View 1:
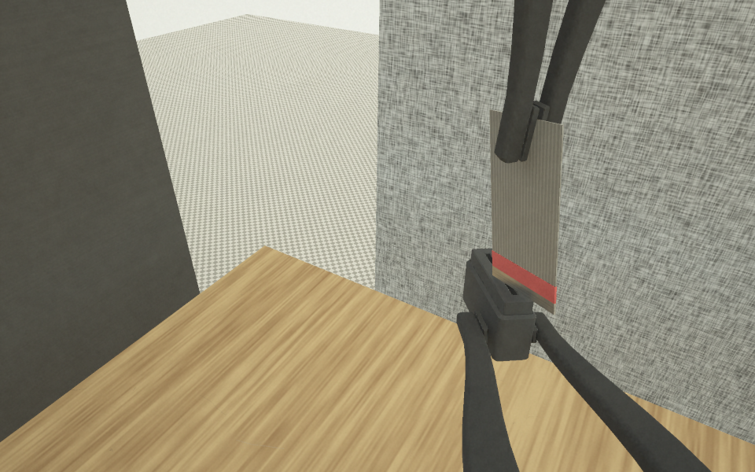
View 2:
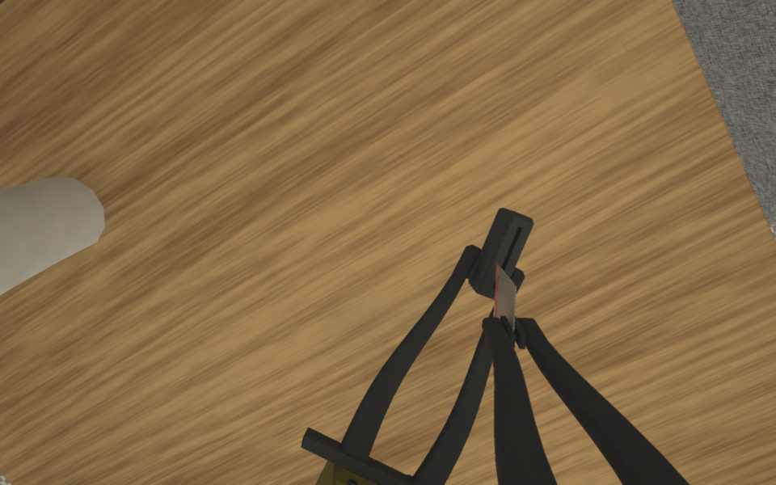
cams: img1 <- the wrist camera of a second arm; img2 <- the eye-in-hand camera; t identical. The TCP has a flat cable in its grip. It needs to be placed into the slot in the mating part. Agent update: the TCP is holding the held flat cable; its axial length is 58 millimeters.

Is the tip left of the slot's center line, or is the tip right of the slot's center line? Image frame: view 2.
Left
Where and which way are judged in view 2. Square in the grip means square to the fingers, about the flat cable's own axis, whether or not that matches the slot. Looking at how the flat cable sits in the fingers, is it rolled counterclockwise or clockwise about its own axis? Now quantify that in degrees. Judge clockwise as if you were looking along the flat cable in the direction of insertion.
0°
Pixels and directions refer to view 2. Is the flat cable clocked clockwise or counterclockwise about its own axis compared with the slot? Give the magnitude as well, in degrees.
Counterclockwise, 20°
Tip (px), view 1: (521, 293)
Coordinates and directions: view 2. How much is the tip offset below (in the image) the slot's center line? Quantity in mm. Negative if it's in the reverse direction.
16.5
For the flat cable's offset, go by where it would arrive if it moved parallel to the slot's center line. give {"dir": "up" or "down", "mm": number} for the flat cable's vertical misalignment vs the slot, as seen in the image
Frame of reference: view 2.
{"dir": "down", "mm": 16.5}
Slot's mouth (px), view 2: (507, 258)
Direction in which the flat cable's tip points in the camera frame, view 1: [0.12, 0.89, 0.44]
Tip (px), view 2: (495, 295)
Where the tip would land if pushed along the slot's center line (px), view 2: (494, 294)
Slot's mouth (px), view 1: (500, 272)
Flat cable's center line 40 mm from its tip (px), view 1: (522, 178)
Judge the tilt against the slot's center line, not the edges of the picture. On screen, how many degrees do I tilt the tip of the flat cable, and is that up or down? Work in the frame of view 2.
3°, up
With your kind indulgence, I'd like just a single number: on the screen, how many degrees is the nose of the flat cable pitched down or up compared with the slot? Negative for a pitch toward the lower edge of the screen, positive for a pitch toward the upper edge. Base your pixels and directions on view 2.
-3°
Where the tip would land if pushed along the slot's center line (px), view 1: (520, 297)
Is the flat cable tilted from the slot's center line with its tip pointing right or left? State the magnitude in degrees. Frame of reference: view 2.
Right, 7°
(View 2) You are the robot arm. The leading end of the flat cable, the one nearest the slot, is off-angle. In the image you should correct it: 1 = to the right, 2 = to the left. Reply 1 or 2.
2
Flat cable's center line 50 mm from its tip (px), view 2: (510, 322)
